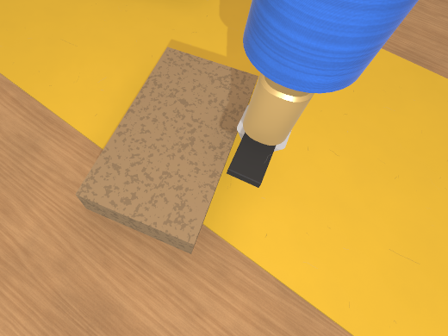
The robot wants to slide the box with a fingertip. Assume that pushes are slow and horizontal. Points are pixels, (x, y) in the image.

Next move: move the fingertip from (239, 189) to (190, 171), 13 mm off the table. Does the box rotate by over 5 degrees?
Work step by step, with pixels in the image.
In the image, it goes mostly left.
The center of mass is at (177, 138).
The push's line passes below the center of mass.
Pushing left, below the center of mass, turns it clockwise.
Answer: Yes
